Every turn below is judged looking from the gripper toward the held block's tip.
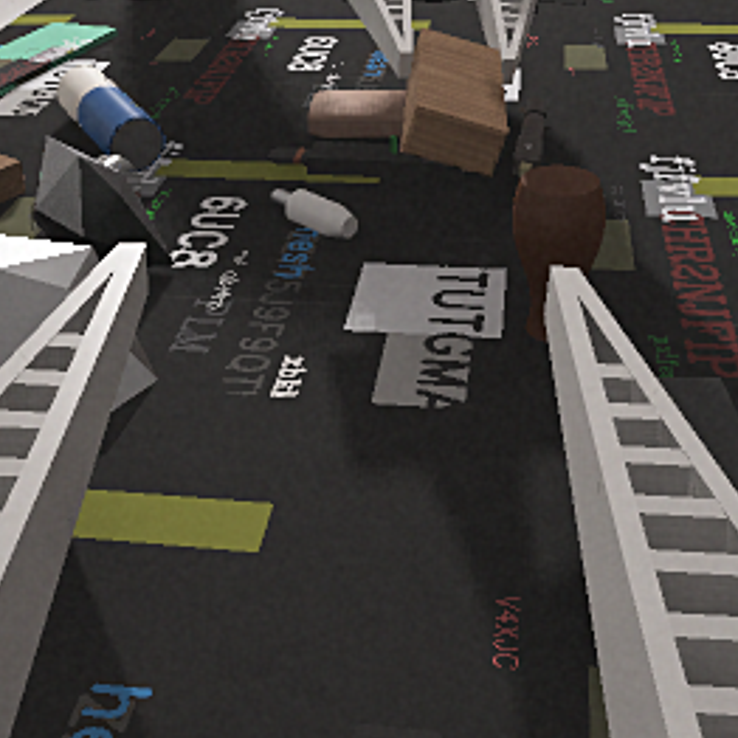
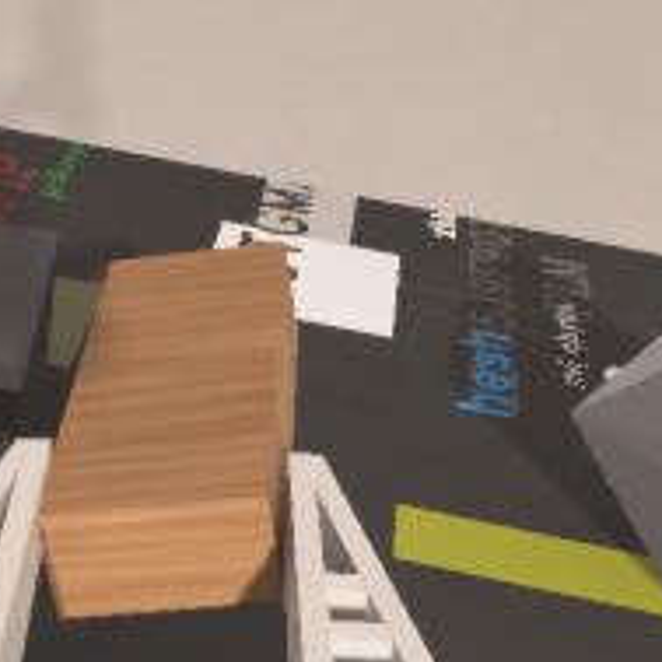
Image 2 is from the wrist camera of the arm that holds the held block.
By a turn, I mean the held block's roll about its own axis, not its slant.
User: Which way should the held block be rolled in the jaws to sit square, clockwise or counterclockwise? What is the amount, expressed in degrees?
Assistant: 12° clockwise
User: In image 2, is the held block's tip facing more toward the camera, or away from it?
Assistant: Away
